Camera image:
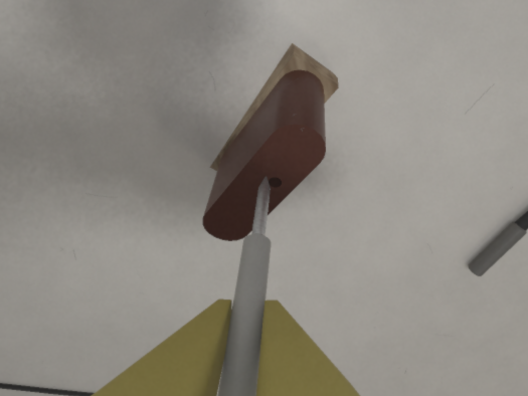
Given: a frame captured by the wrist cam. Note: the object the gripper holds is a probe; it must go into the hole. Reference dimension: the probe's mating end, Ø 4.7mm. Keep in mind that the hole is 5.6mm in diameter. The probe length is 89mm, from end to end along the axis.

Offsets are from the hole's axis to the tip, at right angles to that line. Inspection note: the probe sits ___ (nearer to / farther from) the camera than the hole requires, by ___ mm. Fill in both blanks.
Nearer to, 2.4 mm

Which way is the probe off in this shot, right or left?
It's off to the left.

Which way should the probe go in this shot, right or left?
It should go right.
